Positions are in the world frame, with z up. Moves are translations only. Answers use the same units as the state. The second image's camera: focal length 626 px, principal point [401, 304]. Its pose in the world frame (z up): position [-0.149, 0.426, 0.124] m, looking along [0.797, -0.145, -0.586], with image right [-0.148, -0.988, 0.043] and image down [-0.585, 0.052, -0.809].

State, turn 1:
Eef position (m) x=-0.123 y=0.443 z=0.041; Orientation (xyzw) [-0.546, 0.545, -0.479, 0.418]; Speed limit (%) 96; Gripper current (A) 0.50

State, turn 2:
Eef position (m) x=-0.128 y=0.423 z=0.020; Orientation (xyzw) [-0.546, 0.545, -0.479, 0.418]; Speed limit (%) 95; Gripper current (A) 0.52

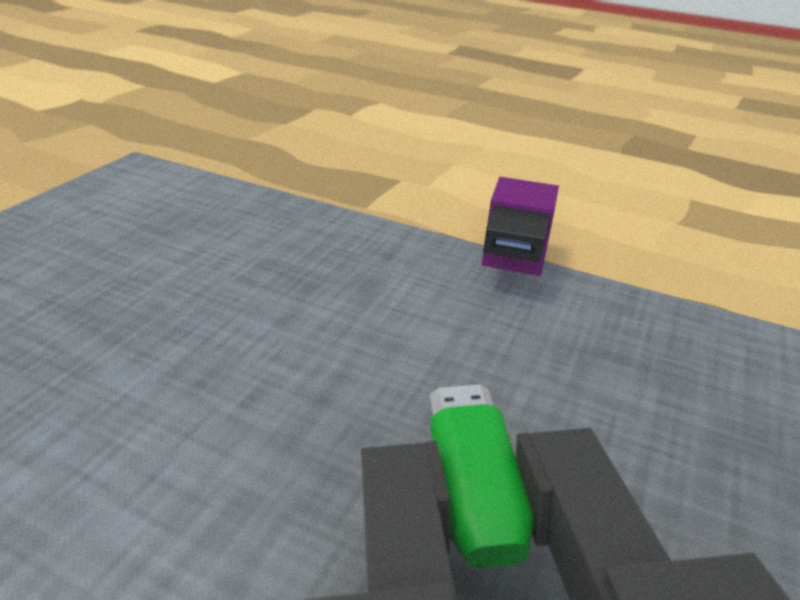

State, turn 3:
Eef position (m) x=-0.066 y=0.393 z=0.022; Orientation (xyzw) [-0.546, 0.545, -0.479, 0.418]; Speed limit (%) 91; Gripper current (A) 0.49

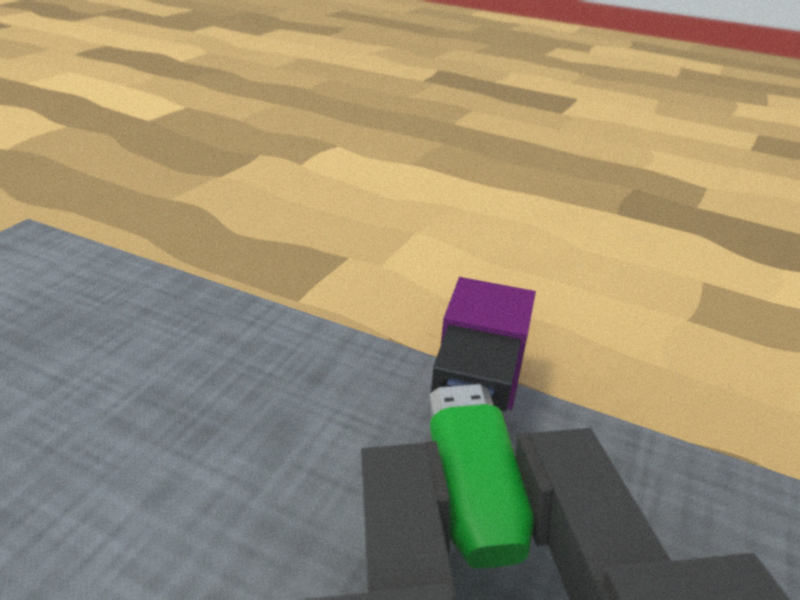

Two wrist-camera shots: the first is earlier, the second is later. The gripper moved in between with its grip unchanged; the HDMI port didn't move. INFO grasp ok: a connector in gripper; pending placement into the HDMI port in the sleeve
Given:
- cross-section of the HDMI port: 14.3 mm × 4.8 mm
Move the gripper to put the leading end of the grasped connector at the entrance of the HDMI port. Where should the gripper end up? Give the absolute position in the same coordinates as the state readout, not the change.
x=-0.064 y=0.390 z=0.021
